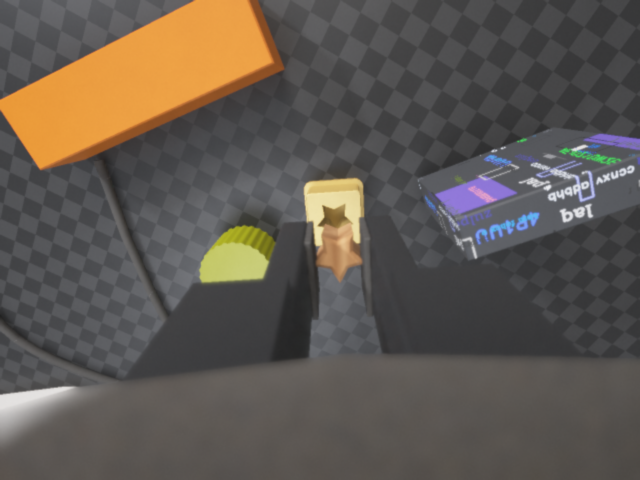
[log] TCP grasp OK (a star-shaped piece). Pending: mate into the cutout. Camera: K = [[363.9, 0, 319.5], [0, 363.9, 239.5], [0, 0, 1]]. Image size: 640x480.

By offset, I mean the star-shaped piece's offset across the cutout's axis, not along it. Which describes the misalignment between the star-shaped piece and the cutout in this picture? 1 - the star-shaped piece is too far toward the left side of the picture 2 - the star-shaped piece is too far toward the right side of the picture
2

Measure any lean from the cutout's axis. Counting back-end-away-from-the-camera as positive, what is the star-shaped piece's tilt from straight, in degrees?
-13 degrees

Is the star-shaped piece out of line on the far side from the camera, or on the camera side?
On the camera side, 1 mm.
